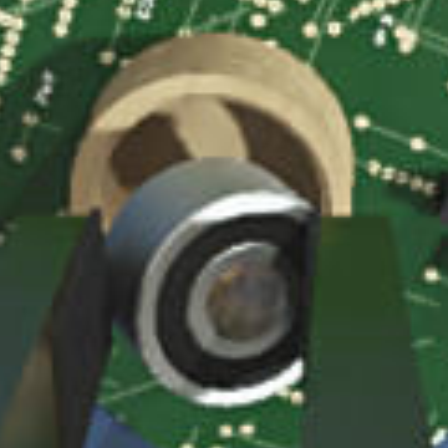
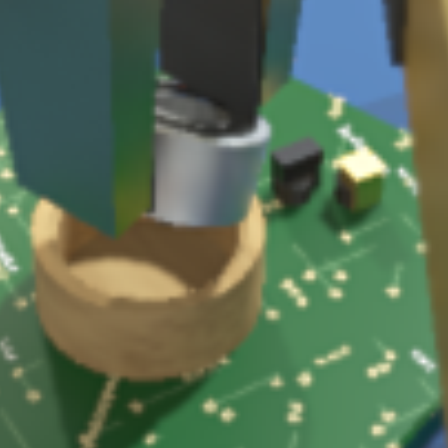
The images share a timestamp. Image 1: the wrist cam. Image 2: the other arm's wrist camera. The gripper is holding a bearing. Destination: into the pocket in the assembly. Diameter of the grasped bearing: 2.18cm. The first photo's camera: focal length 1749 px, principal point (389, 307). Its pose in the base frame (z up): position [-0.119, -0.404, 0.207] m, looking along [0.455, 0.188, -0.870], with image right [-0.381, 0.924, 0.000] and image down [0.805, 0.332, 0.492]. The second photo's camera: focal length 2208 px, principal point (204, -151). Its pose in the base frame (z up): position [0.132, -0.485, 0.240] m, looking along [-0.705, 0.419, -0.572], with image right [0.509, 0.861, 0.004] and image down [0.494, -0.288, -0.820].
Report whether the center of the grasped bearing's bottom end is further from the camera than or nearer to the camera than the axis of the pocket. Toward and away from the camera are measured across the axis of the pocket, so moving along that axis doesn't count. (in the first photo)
Further
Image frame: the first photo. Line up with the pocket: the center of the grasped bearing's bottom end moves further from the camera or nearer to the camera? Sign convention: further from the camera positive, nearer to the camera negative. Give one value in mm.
-2
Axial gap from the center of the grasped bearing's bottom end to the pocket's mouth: 8 mm
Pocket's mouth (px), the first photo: (210, 205)
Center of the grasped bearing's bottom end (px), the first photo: (203, 261)
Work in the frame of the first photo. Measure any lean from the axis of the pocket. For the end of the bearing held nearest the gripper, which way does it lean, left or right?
right
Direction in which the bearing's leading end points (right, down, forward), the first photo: [-0.47, -0.39, 0.79]
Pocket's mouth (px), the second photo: (148, 226)
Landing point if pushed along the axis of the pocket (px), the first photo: (210, 226)
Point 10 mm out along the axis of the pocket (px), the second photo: (147, 166)
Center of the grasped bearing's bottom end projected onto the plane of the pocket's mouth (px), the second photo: (162, 235)
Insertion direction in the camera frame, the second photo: [0.00, 0.82, 0.57]
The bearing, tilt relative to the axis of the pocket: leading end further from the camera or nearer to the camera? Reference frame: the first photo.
Further
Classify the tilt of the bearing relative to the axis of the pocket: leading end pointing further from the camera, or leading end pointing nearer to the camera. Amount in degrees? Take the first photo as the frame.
10° further
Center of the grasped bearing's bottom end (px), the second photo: (162, 189)
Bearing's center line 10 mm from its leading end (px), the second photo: (182, 111)
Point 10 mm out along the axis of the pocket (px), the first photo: (201, 251)
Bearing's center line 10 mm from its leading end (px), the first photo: (244, 300)
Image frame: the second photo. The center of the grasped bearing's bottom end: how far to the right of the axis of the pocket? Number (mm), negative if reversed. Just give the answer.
2
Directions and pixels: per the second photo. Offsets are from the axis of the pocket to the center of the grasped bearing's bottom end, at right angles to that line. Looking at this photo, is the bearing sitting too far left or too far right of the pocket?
It's sitting too far right.
